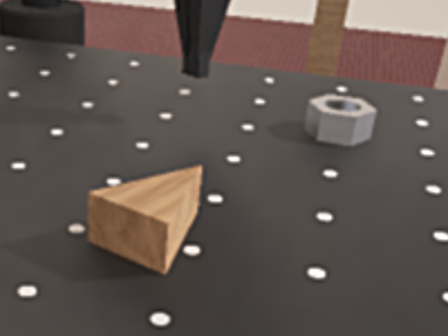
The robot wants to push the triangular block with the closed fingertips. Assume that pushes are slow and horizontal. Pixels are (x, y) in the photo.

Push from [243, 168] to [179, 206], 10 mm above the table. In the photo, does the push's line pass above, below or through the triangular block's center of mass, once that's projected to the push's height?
Through it

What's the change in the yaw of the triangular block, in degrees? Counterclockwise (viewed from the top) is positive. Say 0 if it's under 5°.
0
